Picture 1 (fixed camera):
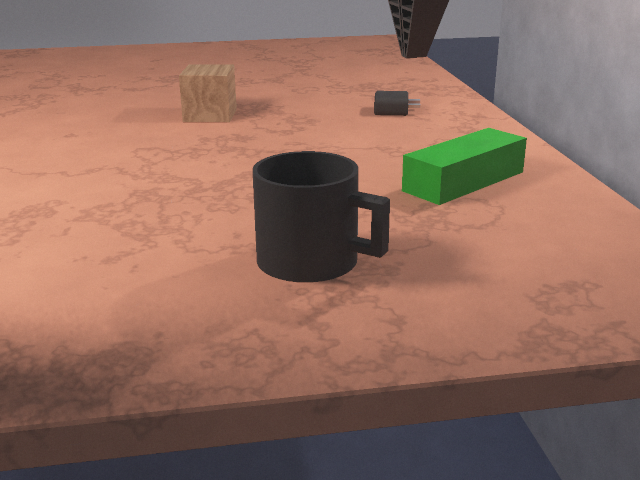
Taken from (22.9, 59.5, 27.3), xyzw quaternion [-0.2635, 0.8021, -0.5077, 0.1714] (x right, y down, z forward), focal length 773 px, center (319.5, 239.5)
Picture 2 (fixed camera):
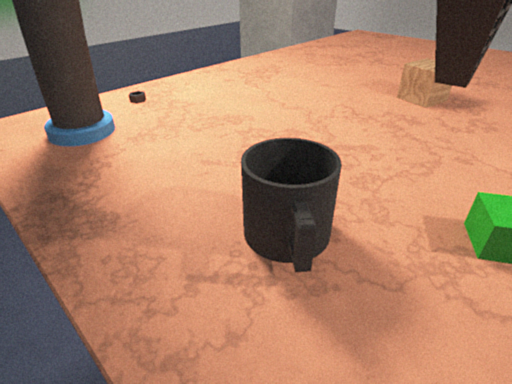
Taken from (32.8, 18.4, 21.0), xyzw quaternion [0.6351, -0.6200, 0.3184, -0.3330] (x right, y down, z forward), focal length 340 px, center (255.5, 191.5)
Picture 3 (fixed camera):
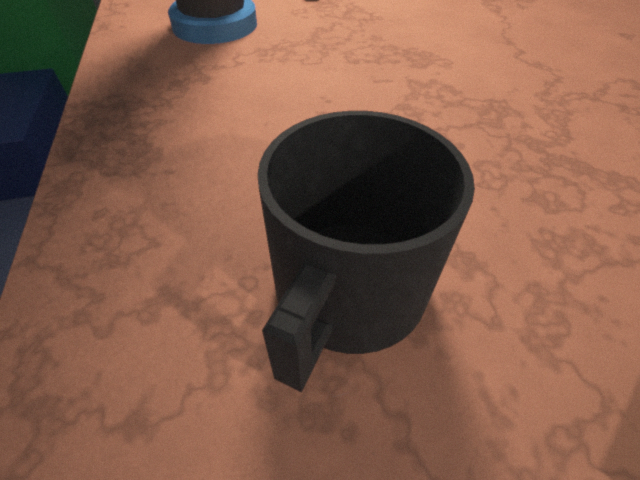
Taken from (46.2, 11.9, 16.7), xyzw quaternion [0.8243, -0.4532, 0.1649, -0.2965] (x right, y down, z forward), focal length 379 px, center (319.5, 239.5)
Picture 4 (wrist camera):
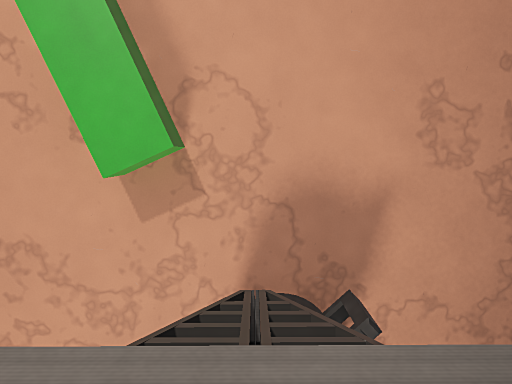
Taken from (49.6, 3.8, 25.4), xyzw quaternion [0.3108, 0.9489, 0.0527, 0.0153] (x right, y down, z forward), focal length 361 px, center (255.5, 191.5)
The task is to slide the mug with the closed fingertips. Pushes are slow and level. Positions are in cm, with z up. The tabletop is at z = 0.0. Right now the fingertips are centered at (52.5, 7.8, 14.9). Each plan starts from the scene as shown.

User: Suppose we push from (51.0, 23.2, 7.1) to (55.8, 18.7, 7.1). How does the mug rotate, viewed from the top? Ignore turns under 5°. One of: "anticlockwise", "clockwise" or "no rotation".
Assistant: clockwise

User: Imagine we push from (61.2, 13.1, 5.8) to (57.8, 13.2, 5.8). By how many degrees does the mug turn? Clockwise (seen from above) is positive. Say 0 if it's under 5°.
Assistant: 16
